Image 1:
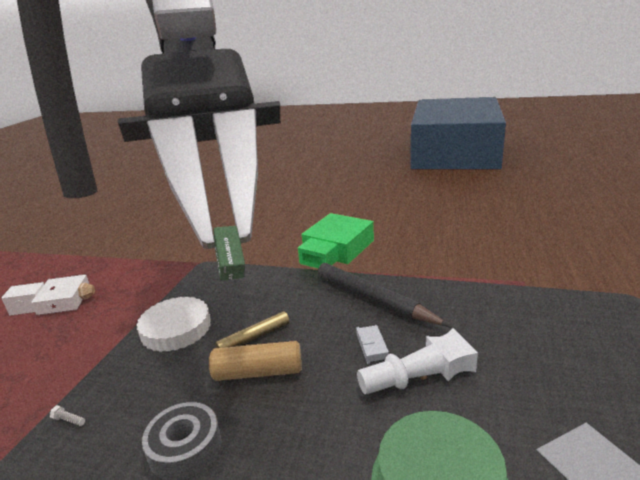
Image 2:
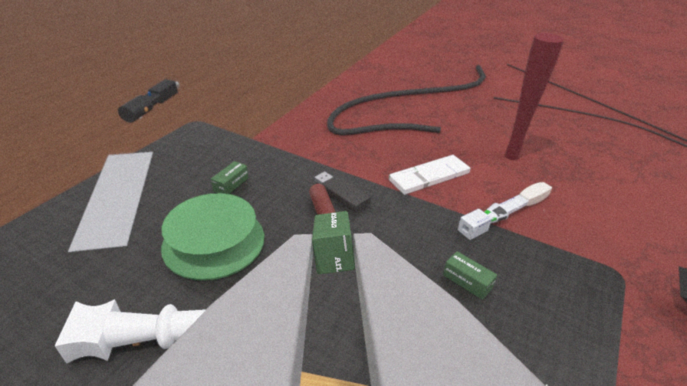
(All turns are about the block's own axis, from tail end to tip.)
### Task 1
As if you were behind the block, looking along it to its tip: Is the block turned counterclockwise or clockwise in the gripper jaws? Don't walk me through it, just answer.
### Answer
counterclockwise

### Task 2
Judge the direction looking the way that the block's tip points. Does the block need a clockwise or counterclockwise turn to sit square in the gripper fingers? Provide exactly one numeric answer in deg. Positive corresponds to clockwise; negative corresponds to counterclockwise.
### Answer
7

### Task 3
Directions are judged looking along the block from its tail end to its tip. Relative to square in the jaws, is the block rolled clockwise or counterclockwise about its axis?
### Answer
counterclockwise

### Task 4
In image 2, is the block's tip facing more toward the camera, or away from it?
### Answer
away
